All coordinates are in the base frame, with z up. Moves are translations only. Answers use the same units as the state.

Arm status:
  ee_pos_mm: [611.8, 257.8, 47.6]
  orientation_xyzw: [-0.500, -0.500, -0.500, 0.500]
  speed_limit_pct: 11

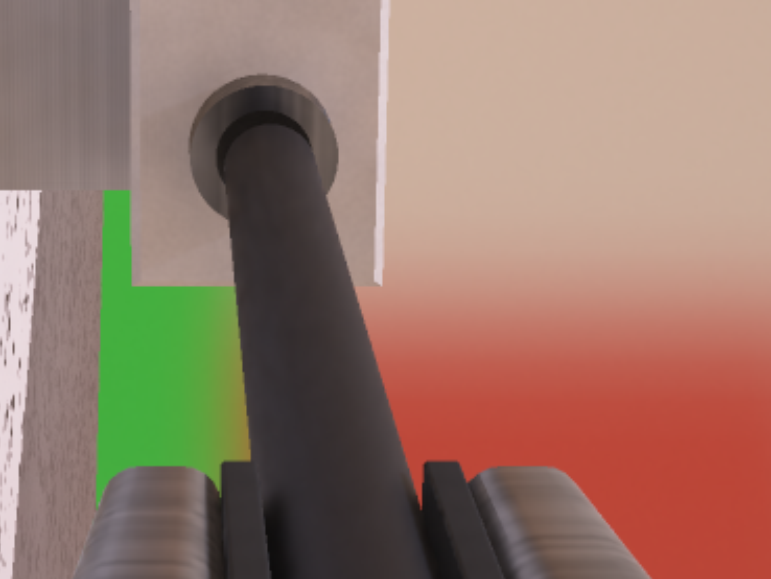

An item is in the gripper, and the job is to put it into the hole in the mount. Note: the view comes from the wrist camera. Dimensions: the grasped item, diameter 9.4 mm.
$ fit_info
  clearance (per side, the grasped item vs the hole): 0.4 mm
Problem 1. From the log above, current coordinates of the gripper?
[611.8, 257.8, 47.6]
